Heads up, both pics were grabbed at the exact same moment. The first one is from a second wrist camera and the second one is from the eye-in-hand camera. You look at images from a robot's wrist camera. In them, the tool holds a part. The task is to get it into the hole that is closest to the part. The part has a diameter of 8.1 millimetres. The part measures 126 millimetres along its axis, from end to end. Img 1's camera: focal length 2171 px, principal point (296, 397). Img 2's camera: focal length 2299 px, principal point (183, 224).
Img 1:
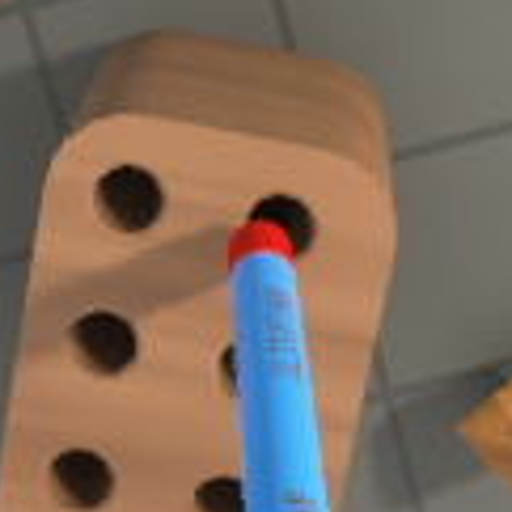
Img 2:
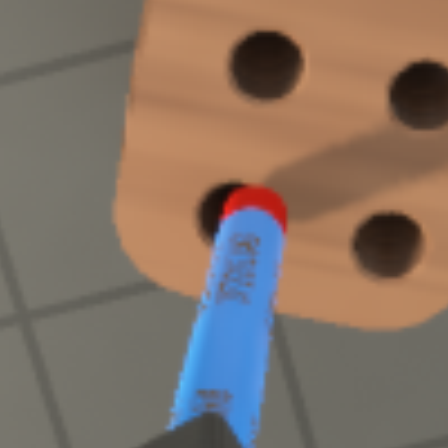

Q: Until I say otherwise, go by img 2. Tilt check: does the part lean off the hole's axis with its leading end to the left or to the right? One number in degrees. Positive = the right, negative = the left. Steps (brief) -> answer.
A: Leading end at (255, 214)
50 mm back along its center line: (231, 334)
If it were straight, that would be at (262, 371)
The difference has a component of 29.8 px to the left
At about 9.51 px/mm, that's 29.8 / 9.51 = 3.1 mm
Its rear end leans asin(3.1 / 50) = 4° that way, so its leading end points to the right
So: 4
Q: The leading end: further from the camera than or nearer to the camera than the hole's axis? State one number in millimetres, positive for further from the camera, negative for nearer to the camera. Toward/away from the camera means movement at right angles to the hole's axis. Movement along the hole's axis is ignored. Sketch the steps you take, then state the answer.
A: Img 2: leading end at (255, 214), hole at (235, 217)
Img 1: leading end at (258, 247), hole at (278, 230)
Let g be the gap along the axis, d the offset away from img 2's camera, and s the offset to the right in img 2
s ≈ 2.6 mm
In img 2 it looks -0.3 mm out along the axis: 0.33 g + 0.94 d - 0.01 s = -0.3
In img 1 it looks 2.5 mm out along the axis: 0.26 g - 0.96 d + 0.12 s = 2.5
Solving: g = 3.2 mm, d = -1.4 mm
So: -1.4
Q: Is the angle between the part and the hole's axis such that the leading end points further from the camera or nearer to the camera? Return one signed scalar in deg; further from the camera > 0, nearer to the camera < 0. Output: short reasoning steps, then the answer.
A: If it were straight, the part would be seen about 19° from end-on
It's seen about 15° from end-on
Its rear end leans 19 - 15 = 4° nearer to the camera, so its leading end points further from the camera
So: 4
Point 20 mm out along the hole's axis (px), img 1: (275, 272)
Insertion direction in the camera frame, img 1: [0.01, -0.33, 0.94]
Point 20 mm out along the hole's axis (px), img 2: (236, 273)
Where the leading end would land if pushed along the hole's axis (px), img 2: (255, 206)
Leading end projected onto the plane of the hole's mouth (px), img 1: (259, 241)
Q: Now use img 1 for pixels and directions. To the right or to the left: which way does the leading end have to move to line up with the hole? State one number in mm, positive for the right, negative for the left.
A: 2.4
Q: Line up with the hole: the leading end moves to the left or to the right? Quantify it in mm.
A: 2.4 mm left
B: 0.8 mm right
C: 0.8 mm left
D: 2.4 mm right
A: D
